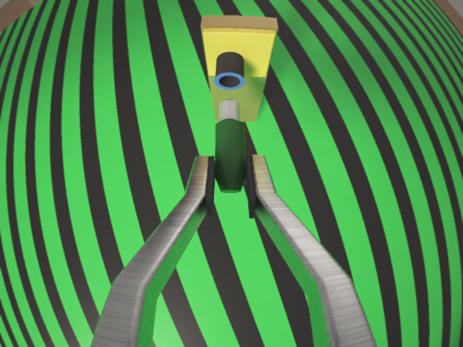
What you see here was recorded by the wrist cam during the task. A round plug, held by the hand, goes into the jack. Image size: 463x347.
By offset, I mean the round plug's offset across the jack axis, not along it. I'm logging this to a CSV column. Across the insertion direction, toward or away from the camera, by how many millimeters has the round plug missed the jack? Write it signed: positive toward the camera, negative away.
-6.0
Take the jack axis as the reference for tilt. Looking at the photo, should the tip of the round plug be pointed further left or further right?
It should be pointed further right.
